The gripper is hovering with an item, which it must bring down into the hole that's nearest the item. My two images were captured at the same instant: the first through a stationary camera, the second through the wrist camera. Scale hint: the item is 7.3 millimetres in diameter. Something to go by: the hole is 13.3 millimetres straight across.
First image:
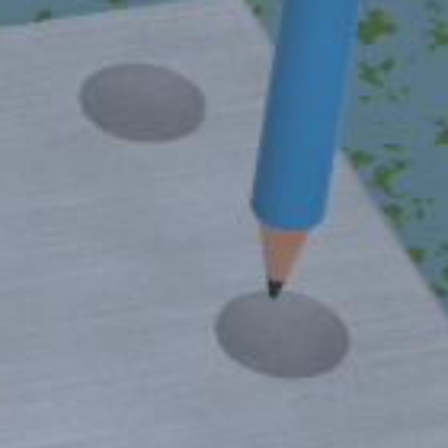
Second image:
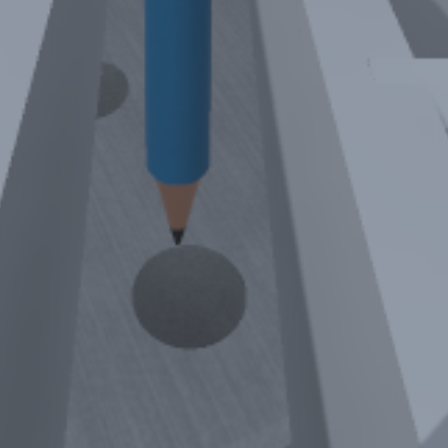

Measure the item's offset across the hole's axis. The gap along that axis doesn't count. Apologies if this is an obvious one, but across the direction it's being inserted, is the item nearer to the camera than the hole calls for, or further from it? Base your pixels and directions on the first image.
nearer
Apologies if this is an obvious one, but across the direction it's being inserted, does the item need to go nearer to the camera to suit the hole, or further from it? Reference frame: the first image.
further
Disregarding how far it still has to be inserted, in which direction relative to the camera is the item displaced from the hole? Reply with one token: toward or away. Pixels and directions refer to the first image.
toward
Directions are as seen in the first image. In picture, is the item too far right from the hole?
No
